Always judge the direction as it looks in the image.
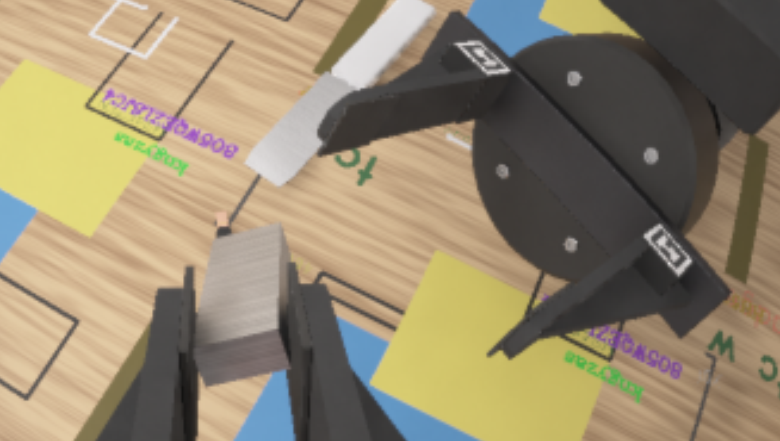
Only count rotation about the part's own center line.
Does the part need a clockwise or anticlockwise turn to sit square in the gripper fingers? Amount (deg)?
16.3° clockwise

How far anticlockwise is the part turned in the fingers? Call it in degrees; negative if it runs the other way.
16.3
